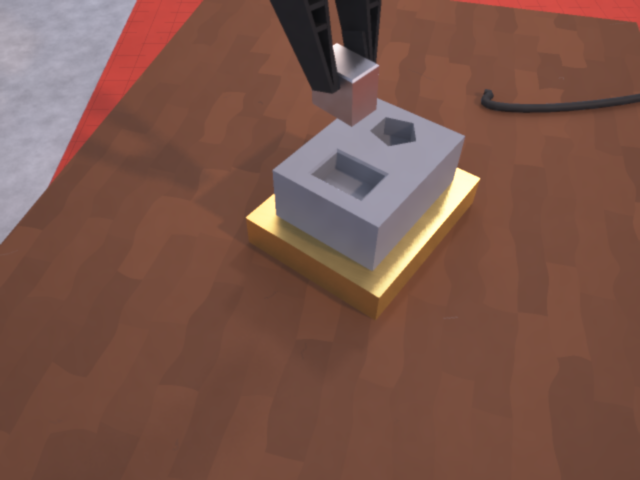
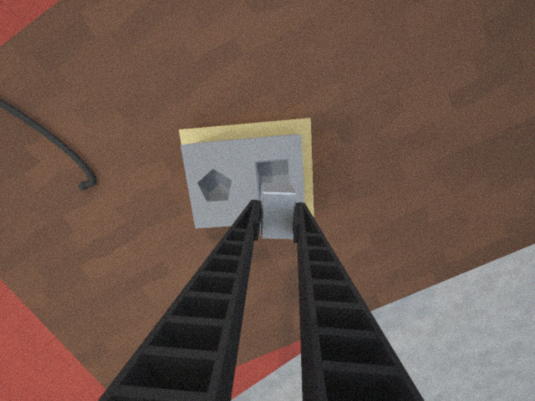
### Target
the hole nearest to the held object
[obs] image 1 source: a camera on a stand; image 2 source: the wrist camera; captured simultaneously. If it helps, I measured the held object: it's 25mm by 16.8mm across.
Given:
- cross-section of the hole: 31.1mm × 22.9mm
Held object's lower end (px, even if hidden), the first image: [344, 107]
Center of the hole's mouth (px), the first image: [348, 173]
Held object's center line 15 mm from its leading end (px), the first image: [344, 80]
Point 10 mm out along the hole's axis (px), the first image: [349, 158]
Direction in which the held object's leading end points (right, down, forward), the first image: [0.03, 0.62, 0.78]
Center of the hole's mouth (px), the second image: [273, 182]
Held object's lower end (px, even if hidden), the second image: [274, 203]
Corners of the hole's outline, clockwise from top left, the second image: [256, 162], [287, 160], [290, 201], [260, 203]
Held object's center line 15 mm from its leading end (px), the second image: [276, 210]
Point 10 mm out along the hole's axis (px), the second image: [273, 185]
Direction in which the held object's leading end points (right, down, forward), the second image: [-0.04, -0.27, 0.96]
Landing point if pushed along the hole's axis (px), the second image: [274, 188]
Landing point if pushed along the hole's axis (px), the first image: [340, 169]
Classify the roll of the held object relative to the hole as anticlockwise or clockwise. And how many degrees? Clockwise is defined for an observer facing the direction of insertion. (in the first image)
7 degrees clockwise
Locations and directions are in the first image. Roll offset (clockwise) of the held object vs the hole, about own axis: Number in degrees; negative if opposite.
7
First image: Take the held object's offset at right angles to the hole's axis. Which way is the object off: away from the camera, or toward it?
away
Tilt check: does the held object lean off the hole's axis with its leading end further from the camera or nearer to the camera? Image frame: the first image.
Further
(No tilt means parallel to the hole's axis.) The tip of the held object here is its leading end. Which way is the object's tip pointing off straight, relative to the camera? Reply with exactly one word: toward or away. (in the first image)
away
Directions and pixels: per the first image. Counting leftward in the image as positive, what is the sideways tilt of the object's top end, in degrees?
2°
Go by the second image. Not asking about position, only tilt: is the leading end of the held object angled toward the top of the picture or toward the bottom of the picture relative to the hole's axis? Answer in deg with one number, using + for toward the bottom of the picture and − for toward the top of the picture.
0
